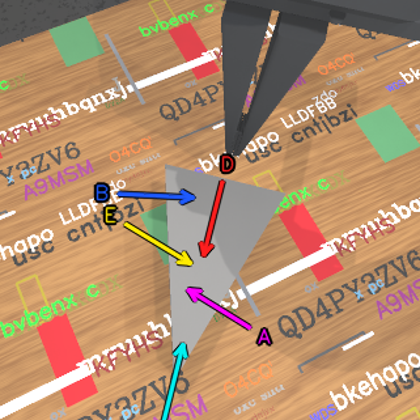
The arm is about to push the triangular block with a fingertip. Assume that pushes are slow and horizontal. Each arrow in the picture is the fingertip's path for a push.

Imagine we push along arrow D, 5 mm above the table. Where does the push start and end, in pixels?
From (222, 182) to (203, 254)

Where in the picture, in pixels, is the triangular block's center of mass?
(205, 251)

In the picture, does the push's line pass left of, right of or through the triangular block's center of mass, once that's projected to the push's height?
Through it

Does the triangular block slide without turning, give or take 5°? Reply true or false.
true
